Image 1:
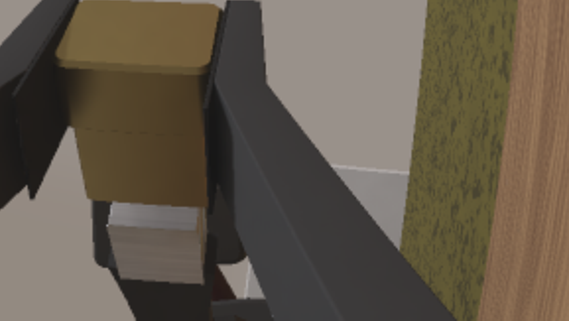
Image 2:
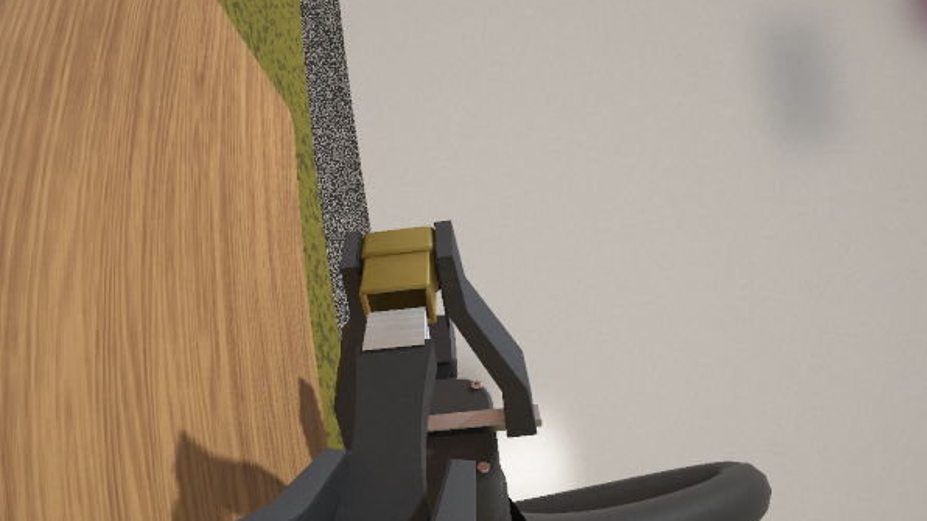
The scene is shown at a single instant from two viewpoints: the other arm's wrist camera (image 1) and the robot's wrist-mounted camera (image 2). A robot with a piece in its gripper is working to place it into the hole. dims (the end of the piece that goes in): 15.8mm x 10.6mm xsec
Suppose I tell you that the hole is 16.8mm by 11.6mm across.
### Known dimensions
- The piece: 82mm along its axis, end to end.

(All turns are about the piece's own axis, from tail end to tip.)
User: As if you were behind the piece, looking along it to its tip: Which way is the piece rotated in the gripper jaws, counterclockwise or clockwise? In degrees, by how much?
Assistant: Counterclockwise, 6 degrees
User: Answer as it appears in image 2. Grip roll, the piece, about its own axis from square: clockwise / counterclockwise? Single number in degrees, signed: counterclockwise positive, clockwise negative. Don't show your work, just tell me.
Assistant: 6
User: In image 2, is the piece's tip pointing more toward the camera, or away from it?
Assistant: Away
